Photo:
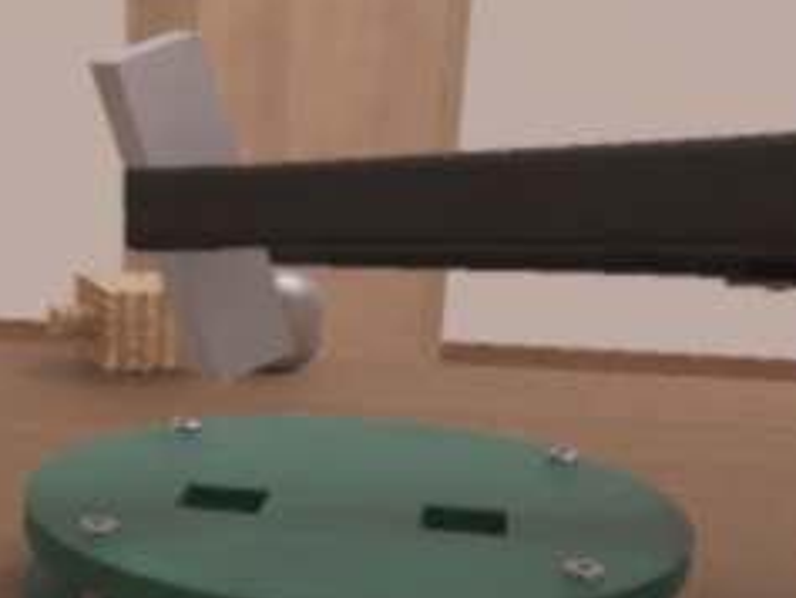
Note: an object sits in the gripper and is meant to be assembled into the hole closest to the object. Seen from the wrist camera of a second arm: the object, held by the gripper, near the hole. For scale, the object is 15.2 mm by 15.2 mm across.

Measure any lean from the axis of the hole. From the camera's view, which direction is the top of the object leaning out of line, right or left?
Left
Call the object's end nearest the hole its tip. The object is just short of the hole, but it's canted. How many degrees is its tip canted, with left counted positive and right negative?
-19.2°
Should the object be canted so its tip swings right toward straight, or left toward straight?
Left
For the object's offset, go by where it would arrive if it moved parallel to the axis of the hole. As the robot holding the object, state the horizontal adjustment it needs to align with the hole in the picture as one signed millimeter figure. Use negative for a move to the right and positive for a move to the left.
+3 mm
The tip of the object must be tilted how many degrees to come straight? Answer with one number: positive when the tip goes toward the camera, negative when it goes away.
+6.6°
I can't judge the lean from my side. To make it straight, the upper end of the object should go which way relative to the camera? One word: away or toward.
away
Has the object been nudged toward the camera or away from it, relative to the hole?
Toward it
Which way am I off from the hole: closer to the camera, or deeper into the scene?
Closer to the camera.
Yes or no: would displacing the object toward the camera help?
No
